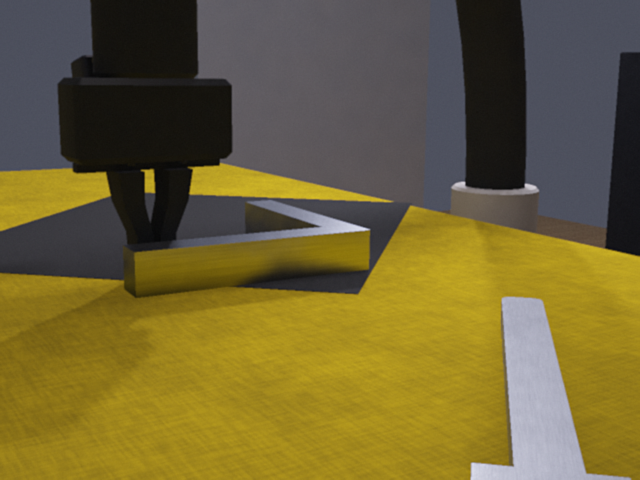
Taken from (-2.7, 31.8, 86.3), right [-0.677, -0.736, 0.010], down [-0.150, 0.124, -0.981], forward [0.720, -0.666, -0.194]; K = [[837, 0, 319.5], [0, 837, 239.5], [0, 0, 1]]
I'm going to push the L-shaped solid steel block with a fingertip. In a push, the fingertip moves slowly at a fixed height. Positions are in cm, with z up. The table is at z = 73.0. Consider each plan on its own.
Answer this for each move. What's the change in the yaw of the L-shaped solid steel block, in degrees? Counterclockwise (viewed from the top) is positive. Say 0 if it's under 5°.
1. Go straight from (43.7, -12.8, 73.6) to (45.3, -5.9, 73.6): 18
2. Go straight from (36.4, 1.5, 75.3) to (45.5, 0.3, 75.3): -33
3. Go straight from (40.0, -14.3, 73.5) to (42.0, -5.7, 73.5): 0
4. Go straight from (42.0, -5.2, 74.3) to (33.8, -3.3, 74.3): 0
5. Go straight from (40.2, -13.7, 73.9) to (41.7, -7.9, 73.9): 0
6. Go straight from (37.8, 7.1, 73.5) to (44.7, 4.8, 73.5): -23
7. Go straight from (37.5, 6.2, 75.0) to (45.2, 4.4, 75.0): -25
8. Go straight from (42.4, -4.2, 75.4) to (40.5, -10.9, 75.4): 0
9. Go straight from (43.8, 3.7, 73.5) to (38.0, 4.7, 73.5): 23
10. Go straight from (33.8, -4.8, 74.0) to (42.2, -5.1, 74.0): 0
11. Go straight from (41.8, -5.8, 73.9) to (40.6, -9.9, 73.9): 0
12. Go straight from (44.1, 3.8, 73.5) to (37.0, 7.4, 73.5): 26
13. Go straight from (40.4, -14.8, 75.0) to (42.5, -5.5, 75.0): 0
